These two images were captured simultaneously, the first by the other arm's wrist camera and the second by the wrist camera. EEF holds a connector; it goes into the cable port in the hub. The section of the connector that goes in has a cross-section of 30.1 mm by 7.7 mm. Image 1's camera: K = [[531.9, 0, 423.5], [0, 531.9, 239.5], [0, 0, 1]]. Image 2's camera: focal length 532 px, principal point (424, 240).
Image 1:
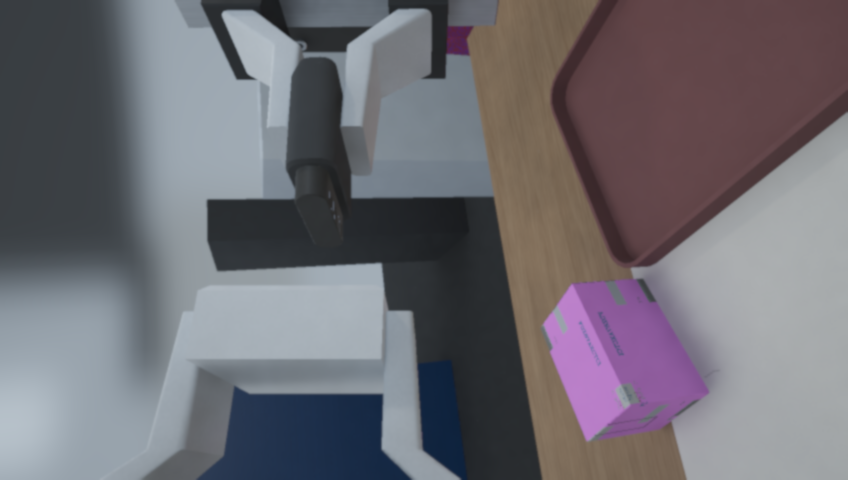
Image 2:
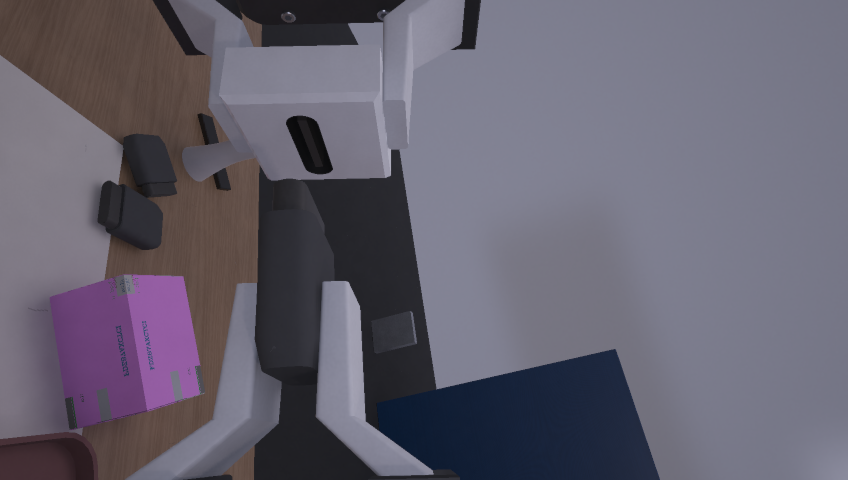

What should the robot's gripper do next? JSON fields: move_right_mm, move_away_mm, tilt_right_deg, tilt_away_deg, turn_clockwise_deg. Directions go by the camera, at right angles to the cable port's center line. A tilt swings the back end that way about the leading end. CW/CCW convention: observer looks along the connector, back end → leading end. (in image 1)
{"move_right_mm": 1.5, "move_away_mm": 6.6, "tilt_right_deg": 3, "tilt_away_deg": 0, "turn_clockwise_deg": 0}
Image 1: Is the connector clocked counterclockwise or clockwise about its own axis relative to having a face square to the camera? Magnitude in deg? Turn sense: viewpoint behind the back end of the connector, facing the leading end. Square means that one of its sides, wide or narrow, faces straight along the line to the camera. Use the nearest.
11° clockwise
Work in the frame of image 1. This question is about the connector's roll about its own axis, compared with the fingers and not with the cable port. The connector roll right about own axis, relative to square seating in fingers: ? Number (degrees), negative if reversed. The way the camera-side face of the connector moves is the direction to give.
0
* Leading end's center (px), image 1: (320, 224)
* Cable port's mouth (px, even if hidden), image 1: (318, 313)
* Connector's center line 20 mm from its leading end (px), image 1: (322, 157)
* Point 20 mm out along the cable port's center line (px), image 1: (324, 240)
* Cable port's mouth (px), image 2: (311, 147)
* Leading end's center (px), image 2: (301, 207)
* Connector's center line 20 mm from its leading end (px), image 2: (300, 282)
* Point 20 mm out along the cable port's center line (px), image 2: (306, 213)
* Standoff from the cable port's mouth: 21.4 mm
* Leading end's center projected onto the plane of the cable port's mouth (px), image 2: (306, 134)
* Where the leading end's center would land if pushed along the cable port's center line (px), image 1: (312, 305)
